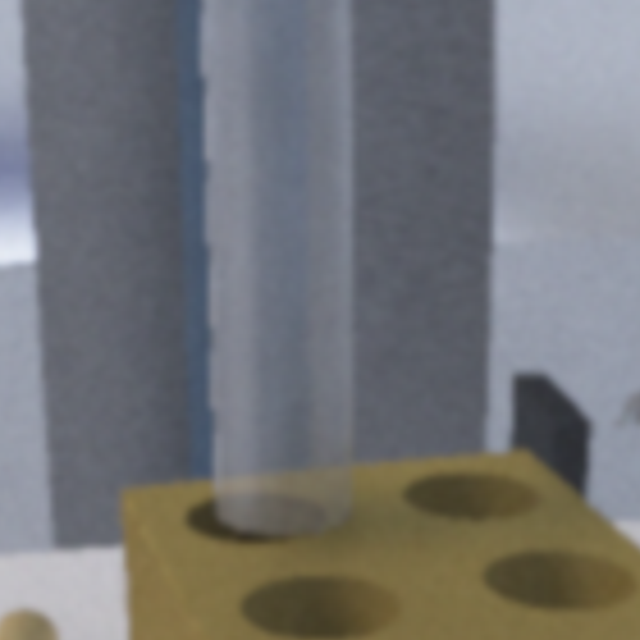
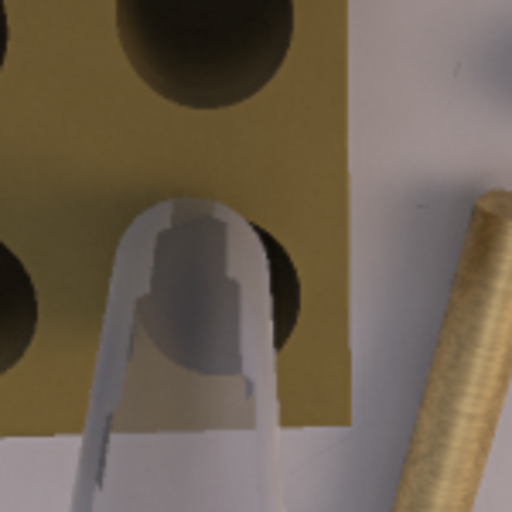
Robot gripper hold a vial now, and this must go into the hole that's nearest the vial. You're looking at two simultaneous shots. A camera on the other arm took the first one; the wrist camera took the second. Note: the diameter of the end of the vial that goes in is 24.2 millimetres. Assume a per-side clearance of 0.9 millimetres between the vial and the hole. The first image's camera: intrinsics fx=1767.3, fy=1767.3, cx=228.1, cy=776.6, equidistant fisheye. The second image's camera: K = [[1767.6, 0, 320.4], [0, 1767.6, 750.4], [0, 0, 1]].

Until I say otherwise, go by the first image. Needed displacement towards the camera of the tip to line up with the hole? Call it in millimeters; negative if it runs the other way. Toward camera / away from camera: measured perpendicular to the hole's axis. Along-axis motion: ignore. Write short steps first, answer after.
The first image: tip at (284, 514), hole at (256, 516)
The second image: tip at (191, 273), hole at (219, 297)
Let g be the gap along the axis, d the offset away from the first image's camera, and s the offset to the right in the first image
s ≈ 5.0 mm
In the first image it looks 0.3 mm out along the axis: 0.93 g + 0.36 d = 0.3
In the second image it looks -3.5 mm out along the axis: 0.31 g + 0.93 d - 0.18 s = -3.5
Solving: g = 1.6 mm, d = -3.3 mm
So: -3.3
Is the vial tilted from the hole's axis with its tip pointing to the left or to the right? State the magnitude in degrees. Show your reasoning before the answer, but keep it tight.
Tip at (284, 514)
50 mm back along its center line: (280, 241)
If it were straight, that would be at (280, 241)
The difference has a component of 0.0 px to the right
At about 5.93 px/mm, that's 0.0 / 5.93 = 0.0 mm
Its rear end leans asin(0.0 / 50) = 0° that way
So: 0°
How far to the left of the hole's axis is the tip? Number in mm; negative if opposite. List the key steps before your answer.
Tip at (284, 514), hole at (256, 516)
Gap along the axis ≈ 1.6 mm
Pushed straight in, it lands at (284, 523)
Its miss has a component of 28.0 px to the right
Scale that way ≈ 5.56 px/mm
Offset = 28.0 / 5.56 = 5.0 mm
So: -5.0
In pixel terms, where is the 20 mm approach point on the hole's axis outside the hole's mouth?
(254, 411)
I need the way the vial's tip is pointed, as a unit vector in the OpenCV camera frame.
[0.02, 0.87, 0.49]
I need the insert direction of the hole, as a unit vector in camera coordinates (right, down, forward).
[0.02, 0.87, 0.49]
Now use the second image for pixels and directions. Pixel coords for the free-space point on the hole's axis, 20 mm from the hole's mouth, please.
(218, 340)
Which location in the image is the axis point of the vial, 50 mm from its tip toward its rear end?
(185, 389)
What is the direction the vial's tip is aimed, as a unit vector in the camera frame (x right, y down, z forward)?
[-0.04, -0.53, 0.84]
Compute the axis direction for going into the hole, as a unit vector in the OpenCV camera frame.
[-0.04, -0.53, 0.84]
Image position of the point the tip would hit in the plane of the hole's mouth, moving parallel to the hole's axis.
(191, 270)
